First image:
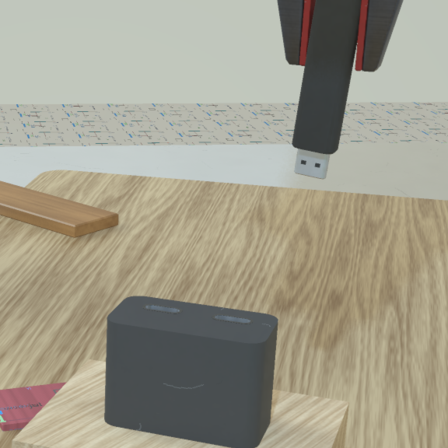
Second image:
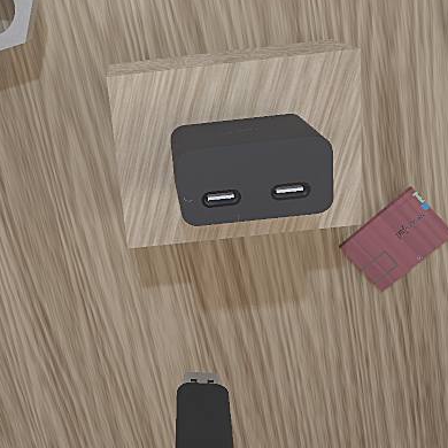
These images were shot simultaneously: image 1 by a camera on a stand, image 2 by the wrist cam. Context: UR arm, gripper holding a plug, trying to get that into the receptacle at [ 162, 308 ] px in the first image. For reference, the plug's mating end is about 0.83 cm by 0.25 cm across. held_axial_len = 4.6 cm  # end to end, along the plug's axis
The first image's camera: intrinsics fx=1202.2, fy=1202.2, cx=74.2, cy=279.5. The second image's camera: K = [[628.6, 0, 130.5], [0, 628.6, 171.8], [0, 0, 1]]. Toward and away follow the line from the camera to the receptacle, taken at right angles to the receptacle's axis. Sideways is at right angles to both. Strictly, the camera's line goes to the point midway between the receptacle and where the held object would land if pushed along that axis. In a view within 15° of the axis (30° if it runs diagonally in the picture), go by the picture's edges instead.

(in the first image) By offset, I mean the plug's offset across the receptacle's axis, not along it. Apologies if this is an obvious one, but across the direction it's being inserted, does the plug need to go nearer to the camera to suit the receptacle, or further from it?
nearer
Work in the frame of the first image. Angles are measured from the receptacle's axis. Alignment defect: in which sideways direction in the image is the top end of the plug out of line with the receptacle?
Right
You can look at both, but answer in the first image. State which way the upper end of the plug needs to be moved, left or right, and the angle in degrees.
Left, 5 degrees
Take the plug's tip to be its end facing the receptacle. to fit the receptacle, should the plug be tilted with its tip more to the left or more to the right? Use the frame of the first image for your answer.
right
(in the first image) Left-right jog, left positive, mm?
34.2 mm
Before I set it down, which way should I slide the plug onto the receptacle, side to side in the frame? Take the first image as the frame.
Left
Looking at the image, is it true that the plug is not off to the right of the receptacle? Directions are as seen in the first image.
No
